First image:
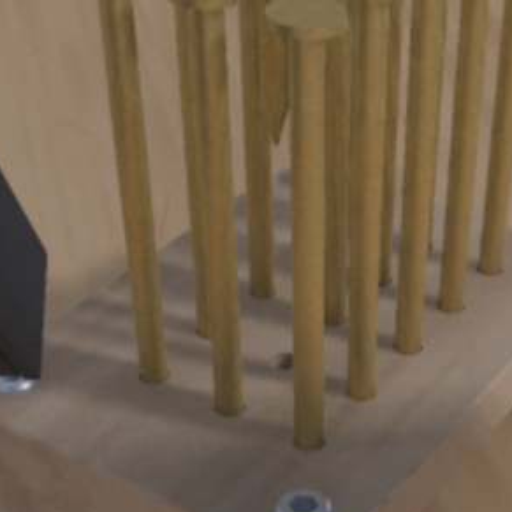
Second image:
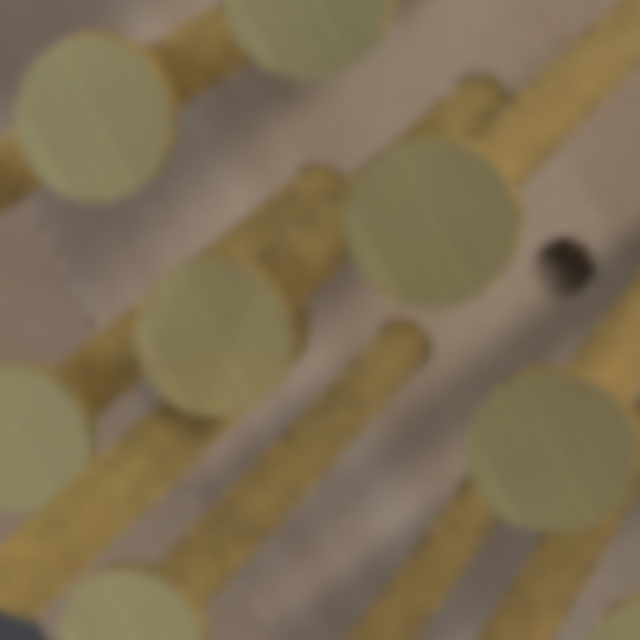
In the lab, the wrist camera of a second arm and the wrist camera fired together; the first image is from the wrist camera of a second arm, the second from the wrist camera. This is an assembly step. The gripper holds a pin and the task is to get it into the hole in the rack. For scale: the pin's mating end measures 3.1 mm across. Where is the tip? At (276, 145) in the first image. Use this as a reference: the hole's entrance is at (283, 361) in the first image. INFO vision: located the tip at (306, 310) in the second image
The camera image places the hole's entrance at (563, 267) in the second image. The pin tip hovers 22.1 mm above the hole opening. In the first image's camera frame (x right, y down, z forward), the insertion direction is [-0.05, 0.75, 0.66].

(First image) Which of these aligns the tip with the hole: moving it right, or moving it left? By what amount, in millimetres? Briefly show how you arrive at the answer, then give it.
Tip at (276, 145), hole at (283, 361)
Gap along the axis ≈ 22.1 mm
Pushed straight in, it lands at (280, 317)
Its miss has a component of 2.9 px left
Scale that way ≈ 8.68 px/mm
Offset = 2.9 / 8.68 = 0.3 mm
Answer: right, 0.3 mm

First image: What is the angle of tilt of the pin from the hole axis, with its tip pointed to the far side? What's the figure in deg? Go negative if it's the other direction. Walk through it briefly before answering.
Tip at (276, 145)
10 mm back along its center line: (274, 54)
If it were straight, that would be at (274, 54)
The difference has a component of 0.0 px to the near side
At about 4.03 px/mm, that's 0.0 / 4.03 = 0.0 mm
Its tail end leans asin(0.0 / 10) = 0° that way
Answer: 0

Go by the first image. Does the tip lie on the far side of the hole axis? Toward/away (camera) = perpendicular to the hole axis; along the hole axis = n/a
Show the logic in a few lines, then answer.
The first image: tip at (276, 145), hole at (283, 361)
The second image: tip at (306, 310), hole at (563, 267)
Let g be the gap along the axis, d the offset away from the first image's camera, and s the offset to the right in the first image
s ≈ -0.3 mm
In the first image it looks 23.0 mm out along the axis: 0.81 g + 0.59 d = 23.0
In the second image it looks -8.5 mm across the axis (right is positive): -0.98 d - 0.19 s = -8.5
Solving: g = 22.0 mm, d = 8.7 mm
Answer: yes

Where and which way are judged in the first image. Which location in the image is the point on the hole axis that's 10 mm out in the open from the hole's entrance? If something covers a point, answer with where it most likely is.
(282, 285)

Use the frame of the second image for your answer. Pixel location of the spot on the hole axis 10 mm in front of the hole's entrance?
(522, 317)

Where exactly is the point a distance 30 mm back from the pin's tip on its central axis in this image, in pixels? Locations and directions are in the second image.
(88, 514)

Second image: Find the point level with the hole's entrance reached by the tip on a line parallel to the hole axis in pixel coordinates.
(421, 202)
